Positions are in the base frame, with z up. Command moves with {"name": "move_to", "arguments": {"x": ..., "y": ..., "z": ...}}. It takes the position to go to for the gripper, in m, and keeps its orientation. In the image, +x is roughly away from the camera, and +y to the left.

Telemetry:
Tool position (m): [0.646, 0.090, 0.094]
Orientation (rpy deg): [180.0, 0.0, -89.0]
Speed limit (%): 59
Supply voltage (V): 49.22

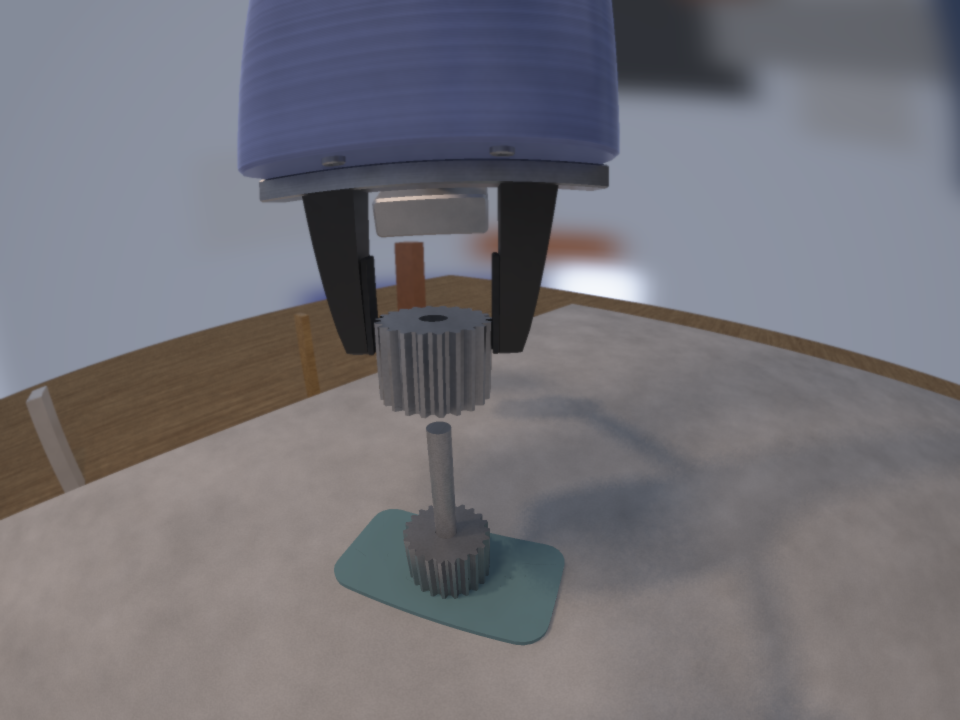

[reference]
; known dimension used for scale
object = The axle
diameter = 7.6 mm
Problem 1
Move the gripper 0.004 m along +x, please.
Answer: {"name": "move_to", "arguments": {"x": 0.650, "y": 0.090, "z": 0.094}}
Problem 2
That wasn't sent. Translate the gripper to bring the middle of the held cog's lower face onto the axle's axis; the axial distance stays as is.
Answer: {"name": "move_to", "arguments": {"x": 0.647, "y": 0.090, "z": 0.094}}
